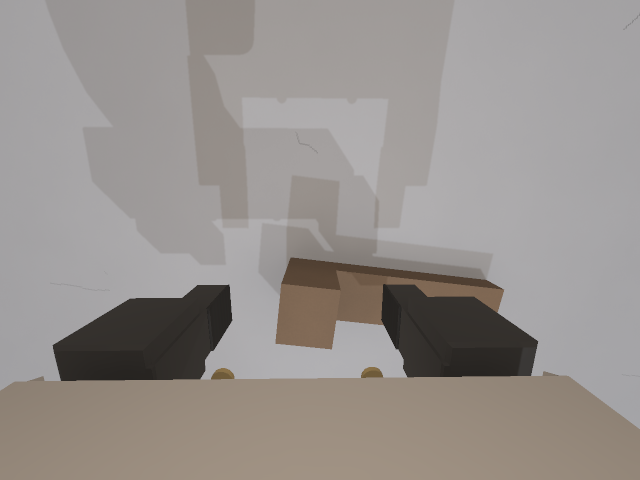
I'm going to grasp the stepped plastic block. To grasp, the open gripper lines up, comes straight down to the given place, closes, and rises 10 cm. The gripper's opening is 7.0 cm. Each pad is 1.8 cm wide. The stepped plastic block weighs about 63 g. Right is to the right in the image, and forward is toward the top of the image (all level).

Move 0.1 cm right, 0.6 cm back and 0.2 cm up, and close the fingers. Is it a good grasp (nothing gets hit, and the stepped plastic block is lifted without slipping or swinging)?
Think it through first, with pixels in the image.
Open fingertips: (232, 317) and (384, 316)
Their height above the table: 3.6 cm
Way in: clear.
The fingers overlap it by 0.5 cm from their tips.
Width at the pads: 2.7 cm
Once gripped, the pads press on it head-on.
Weight: about 63 g
Center of mass: (369, 298), 3.4 cm horizontally from the middle of where it's gripped
The pads can hold that.
Answer: Yes
